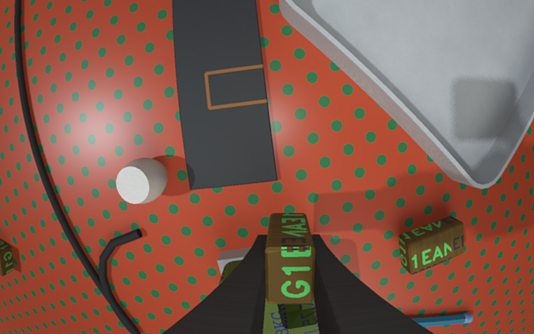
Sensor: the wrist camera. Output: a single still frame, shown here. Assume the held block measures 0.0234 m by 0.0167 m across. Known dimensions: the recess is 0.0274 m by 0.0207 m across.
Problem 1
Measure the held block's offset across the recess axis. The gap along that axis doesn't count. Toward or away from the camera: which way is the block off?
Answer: Toward the camera
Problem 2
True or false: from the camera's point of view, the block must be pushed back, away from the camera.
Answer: True
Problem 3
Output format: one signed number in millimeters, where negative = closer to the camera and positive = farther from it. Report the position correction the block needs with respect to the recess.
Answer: 42.6
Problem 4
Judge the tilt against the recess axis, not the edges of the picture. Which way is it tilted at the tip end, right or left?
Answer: right
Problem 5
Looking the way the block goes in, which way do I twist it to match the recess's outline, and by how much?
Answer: Counterclockwise, 10°
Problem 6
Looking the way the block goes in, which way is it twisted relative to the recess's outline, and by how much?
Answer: Clockwise, 10°
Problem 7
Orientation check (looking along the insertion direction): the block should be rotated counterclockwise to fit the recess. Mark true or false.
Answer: True
